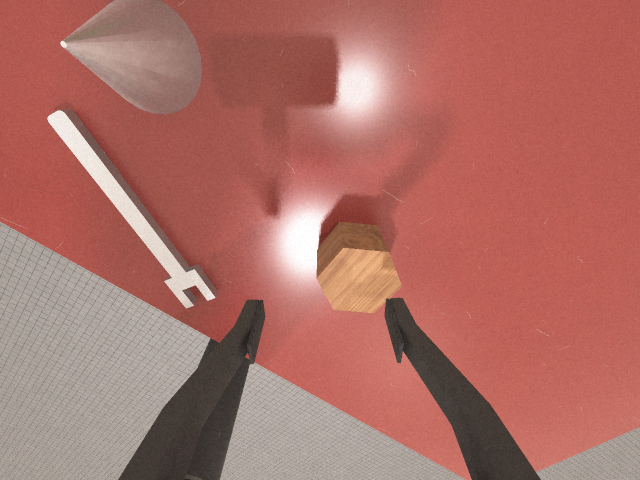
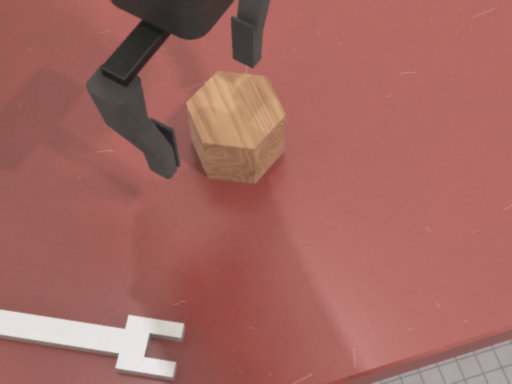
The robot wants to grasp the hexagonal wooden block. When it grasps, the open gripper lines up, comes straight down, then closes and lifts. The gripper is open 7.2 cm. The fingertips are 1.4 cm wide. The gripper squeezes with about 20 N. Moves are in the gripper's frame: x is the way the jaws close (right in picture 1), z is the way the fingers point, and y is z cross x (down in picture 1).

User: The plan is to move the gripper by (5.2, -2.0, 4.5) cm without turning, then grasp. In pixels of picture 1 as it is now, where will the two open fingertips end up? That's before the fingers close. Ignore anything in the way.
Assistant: (346, 242) and (450, 241)

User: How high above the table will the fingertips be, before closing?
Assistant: 2.4 cm

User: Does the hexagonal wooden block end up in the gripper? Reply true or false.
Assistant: false

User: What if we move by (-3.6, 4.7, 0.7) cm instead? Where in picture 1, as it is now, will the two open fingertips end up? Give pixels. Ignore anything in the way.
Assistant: (221, 354) and (325, 353)

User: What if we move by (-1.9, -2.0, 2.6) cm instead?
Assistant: (238, 258) and (350, 256)
